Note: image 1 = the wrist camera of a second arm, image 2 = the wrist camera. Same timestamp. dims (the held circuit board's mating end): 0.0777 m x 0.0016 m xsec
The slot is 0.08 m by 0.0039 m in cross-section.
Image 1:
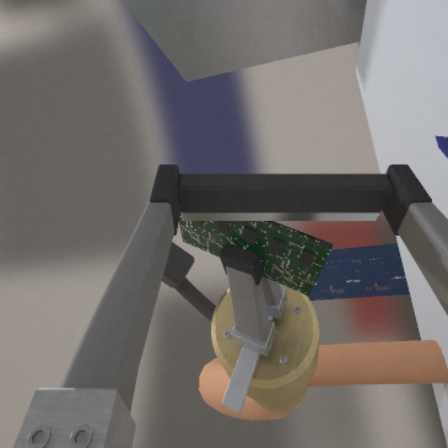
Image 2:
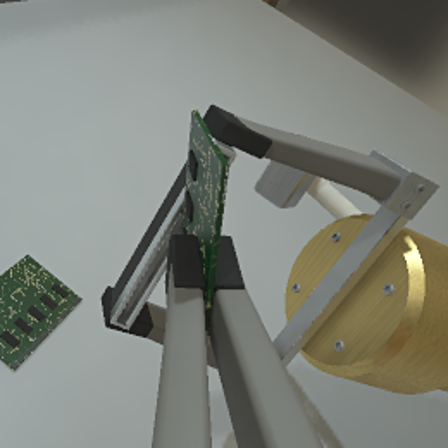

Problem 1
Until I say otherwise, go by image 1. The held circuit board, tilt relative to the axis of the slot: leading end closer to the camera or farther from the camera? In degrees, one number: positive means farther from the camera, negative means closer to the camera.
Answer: 0
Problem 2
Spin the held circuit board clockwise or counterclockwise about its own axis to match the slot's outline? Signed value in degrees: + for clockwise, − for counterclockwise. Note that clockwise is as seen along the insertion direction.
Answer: +25
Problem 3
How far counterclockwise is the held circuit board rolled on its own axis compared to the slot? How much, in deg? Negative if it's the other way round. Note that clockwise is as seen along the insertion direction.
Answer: +25
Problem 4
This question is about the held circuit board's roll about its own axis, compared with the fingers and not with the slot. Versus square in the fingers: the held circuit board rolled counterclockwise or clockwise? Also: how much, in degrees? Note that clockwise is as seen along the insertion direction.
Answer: 0 deg
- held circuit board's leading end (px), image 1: (246, 212)
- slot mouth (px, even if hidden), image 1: (278, 213)
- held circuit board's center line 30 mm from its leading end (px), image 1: (244, 244)
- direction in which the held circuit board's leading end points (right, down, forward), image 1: [0.00, -0.69, -0.73]
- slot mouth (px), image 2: (168, 246)
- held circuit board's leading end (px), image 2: (184, 215)
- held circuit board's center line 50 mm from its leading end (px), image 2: (205, 296)
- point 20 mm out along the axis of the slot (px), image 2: (172, 275)
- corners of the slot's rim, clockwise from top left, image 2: (218, 152), (228, 157), (125, 324), (117, 321)
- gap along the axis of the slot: 0.2 mm
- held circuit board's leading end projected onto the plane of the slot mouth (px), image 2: (184, 215)
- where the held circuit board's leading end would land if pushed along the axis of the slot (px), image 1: (246, 211)
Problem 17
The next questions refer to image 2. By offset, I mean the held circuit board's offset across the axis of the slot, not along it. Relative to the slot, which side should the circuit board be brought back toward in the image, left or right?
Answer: Left
